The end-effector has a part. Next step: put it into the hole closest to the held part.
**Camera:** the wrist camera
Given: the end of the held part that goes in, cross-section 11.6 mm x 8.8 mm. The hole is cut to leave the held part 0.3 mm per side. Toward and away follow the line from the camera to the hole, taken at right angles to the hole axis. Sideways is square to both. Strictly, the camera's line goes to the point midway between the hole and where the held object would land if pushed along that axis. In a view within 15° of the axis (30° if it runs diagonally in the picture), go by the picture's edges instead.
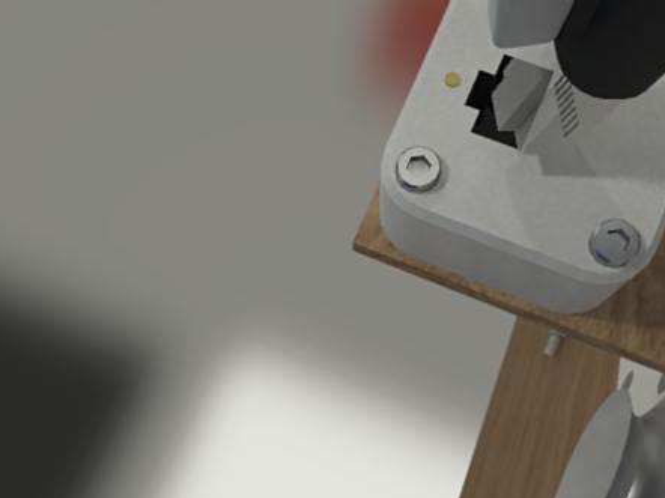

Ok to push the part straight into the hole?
Not yet. Tilt the part's back end 13° left and 9° closer to the camera, pivoting on its tip. Roll it 30° clockwise, as seen from its back end. Move the part 3.1 mm left and 2.7 mm farther from the camera. Then push it straight in.
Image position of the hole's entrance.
[512, 101]
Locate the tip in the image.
[534, 113]
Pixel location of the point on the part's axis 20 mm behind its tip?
[625, 10]
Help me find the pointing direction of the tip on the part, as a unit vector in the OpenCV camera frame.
[-0.19, 0.22, 0.96]
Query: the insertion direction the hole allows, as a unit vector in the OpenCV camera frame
[0.08, 0.16, 0.98]
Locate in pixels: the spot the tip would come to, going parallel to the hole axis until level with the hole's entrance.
[527, 127]
